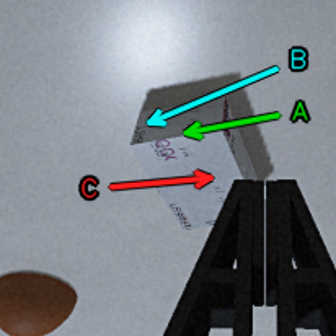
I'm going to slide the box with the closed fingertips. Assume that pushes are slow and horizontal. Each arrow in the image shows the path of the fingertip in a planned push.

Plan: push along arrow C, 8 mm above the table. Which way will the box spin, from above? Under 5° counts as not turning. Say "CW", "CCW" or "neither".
CCW
